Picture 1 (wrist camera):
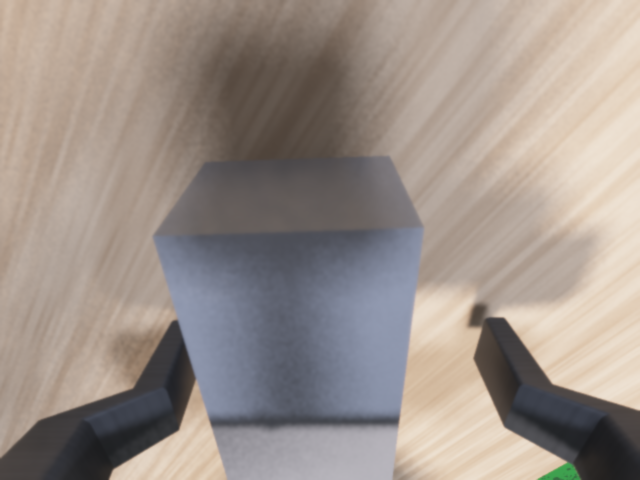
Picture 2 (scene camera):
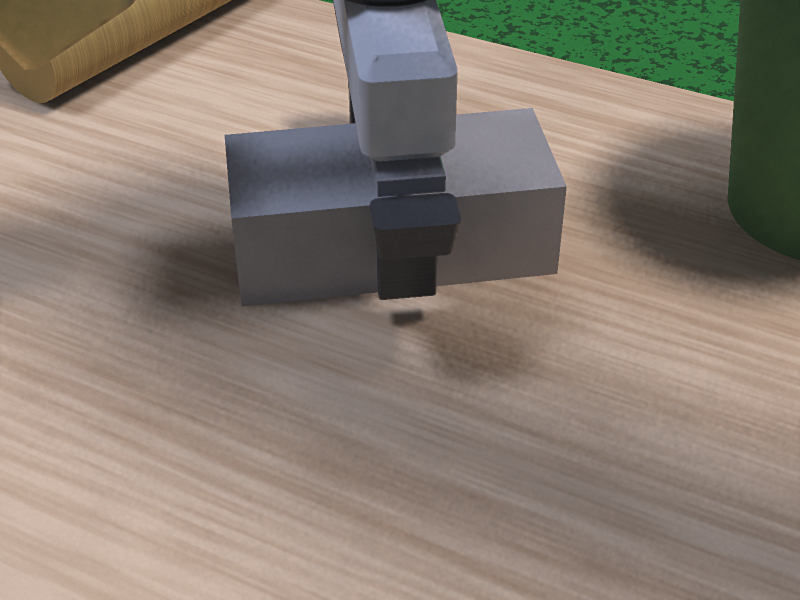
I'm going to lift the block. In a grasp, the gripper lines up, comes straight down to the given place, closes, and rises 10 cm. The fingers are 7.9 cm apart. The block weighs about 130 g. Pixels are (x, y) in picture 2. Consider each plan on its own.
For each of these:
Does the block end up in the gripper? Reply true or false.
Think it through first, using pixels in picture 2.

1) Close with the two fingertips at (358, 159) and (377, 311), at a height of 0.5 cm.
Way in: clear.
The fingers overlap it by 2.9 cm from their tips.
Width at the pads: 4.3 cm
Once gripped, the pads press on it head-on.
Weight: about 130 g
Center of mass: (391, 204), 0.8 cm horizontally from the middle of where it's gripped
The pads can hold that.
Answer: true

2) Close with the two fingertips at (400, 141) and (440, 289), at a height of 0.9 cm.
Way in: clear.
The fingers overlap it by 2.4 cm from their tips.
Width at the pads: 4.3 cm
Once gripped, the pads press on it head-on.
Weight: about 130 g
Center of mass: (391, 204), 1.0 cm horizontally from the middle of where it's gripped
The pads can hold that.
Answer: true
